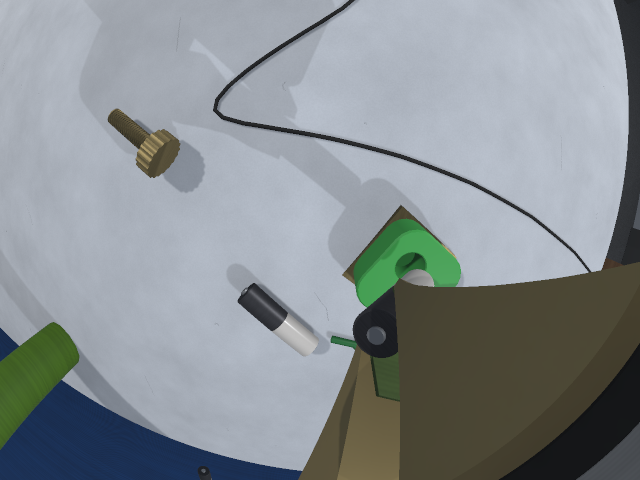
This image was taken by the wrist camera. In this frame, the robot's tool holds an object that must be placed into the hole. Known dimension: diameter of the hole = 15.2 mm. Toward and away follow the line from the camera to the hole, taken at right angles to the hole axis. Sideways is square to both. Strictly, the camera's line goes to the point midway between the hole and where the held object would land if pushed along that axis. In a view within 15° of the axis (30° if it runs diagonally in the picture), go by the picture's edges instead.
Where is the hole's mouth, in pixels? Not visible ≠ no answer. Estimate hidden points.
(410, 268)
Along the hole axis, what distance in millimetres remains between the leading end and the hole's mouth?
14.8 mm
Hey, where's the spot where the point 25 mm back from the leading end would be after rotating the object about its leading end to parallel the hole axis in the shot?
(437, 320)
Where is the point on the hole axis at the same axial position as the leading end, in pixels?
(419, 283)
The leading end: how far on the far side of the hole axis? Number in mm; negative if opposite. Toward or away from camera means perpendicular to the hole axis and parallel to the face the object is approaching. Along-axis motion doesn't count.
0.6
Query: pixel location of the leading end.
(417, 285)
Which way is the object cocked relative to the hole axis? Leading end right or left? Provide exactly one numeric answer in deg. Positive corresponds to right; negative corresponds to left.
17
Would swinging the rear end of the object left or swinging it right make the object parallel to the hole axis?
right
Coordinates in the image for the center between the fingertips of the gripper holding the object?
(397, 314)
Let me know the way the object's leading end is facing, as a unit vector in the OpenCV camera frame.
[0.54, -0.08, 0.84]
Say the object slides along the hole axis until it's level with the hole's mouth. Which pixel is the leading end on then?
(409, 270)
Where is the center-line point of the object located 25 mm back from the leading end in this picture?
(402, 304)
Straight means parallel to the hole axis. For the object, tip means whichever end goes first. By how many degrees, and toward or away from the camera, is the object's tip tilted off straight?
27 degrees, away from the camera.
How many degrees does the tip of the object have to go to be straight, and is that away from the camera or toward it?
27°, toward the camera
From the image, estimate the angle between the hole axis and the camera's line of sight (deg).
30
